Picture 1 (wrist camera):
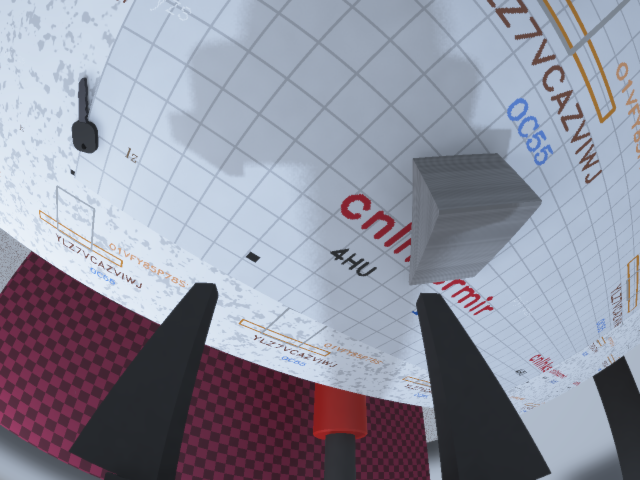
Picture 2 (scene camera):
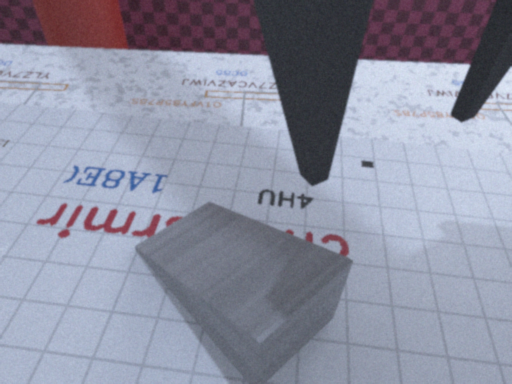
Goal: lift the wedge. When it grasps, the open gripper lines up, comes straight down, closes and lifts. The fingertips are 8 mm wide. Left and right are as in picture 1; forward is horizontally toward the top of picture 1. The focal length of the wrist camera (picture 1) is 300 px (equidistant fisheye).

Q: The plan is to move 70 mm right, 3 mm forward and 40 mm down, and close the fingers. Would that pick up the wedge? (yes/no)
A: yes

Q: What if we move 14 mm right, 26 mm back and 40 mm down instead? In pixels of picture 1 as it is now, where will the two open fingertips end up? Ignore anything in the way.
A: (274, 263) and (418, 269)

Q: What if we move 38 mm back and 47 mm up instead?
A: (218, 434) and (409, 442)
